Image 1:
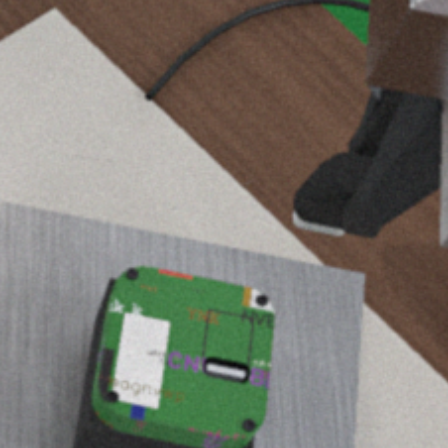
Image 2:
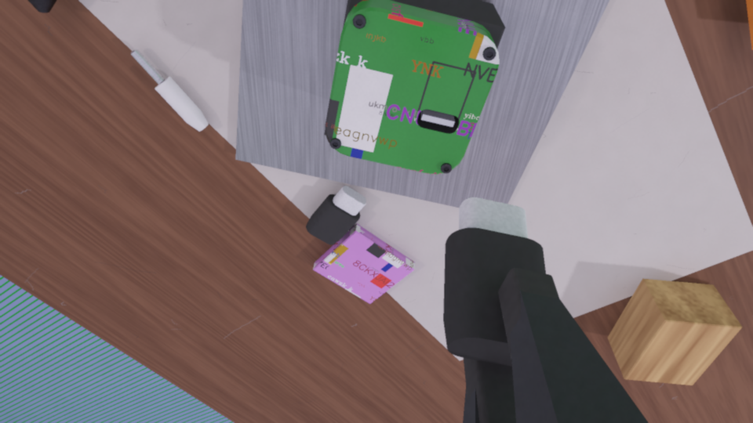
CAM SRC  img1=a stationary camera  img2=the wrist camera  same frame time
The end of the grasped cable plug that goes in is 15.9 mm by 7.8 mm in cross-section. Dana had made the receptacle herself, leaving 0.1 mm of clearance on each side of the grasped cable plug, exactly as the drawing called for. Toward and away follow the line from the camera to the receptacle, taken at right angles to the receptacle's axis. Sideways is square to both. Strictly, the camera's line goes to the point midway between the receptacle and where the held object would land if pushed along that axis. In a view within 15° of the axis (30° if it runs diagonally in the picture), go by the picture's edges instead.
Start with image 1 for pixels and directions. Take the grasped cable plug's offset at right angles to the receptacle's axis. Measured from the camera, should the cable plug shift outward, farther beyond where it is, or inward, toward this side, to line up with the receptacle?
Inward
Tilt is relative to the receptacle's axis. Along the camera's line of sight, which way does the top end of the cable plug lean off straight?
Toward the camera
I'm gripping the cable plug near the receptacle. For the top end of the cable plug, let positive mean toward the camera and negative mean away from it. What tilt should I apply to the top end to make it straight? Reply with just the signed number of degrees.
-14
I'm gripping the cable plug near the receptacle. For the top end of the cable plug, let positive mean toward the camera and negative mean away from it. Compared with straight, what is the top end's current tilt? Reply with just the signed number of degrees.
14
